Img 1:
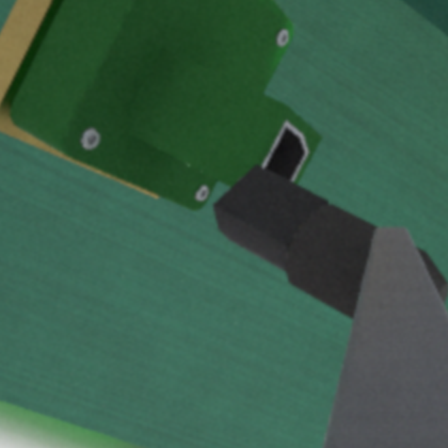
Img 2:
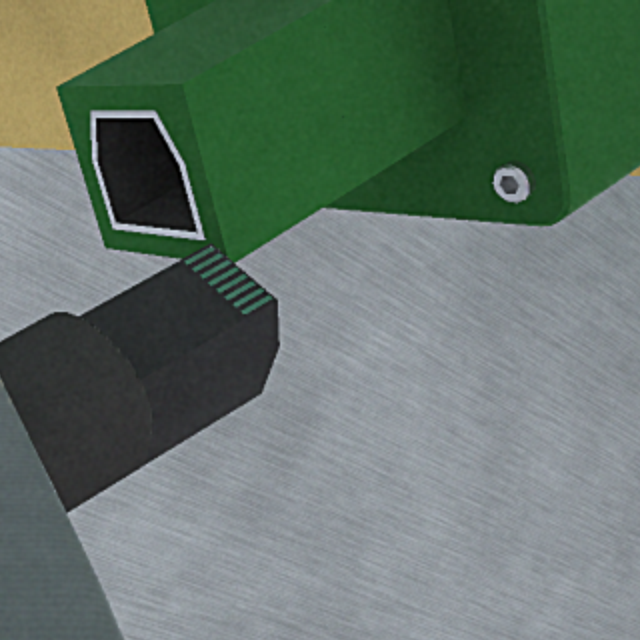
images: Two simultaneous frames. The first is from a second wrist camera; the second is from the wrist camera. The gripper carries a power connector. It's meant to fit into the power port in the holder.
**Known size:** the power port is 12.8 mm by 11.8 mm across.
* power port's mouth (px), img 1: (283, 163)
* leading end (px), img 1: (238, 205)
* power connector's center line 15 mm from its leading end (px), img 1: (301, 239)
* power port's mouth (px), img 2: (140, 173)
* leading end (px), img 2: (231, 312)
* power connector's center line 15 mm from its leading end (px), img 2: (112, 381)
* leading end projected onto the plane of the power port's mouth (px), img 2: (254, 298)
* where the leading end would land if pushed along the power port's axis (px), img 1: (226, 198)
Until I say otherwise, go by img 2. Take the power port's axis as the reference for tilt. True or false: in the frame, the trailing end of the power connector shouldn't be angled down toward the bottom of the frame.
False
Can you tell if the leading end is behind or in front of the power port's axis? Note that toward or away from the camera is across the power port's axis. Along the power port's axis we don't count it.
in front
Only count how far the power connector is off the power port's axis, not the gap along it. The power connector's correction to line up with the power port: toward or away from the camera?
Away
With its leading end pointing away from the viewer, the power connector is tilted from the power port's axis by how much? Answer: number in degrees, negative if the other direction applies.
0.9
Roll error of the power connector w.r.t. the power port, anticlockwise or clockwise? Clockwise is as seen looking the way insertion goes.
clockwise
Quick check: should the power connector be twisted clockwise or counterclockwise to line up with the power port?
counterclockwise
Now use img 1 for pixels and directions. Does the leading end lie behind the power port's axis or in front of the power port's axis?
in front
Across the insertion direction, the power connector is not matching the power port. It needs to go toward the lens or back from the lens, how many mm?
Back from the lens, 12.8 mm.
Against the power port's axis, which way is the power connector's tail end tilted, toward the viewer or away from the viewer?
away
